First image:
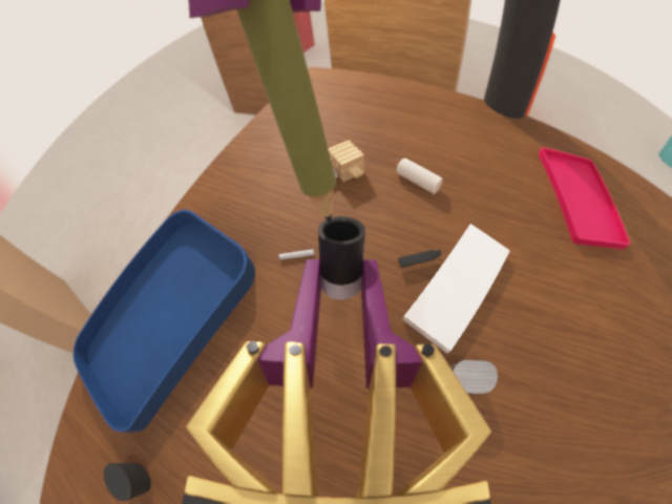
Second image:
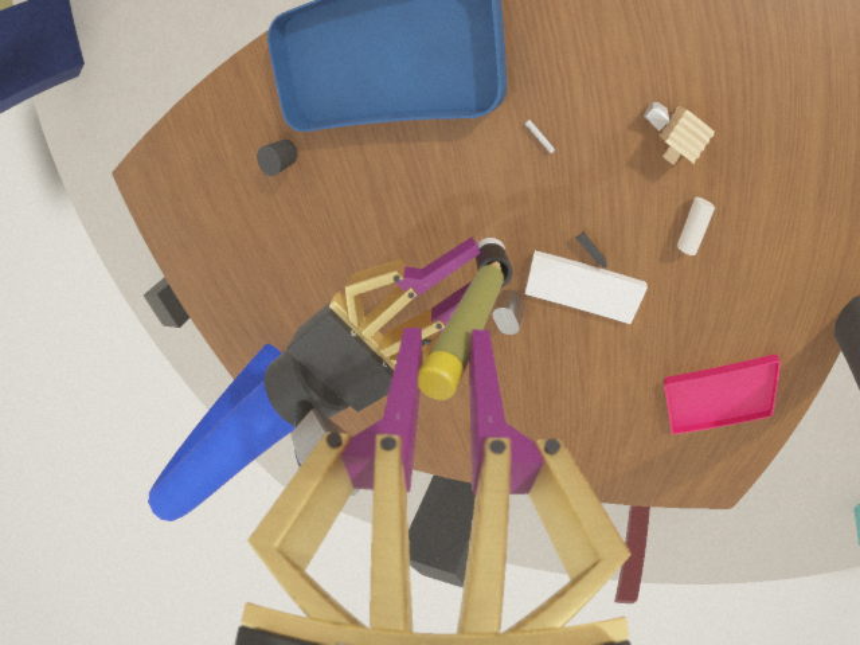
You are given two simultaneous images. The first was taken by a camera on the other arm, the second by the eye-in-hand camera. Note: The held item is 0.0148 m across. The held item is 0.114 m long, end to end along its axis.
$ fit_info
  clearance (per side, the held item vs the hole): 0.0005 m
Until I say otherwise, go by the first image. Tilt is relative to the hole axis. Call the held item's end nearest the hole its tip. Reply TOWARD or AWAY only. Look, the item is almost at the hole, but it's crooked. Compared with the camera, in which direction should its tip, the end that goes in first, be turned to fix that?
TOWARD

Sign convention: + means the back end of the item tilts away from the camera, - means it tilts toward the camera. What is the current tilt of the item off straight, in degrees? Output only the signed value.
-14

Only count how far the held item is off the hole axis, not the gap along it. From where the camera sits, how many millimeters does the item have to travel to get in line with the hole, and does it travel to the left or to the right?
5 mm, to the right

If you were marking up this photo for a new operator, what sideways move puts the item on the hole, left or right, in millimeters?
Right, 5 mm

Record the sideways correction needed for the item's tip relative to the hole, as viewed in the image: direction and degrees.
Left, 10°

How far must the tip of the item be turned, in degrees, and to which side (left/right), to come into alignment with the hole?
10 degrees, left

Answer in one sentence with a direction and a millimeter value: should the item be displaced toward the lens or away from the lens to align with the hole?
It should be displaced 6 mm toward the lens.

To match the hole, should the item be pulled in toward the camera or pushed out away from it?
Pulled in
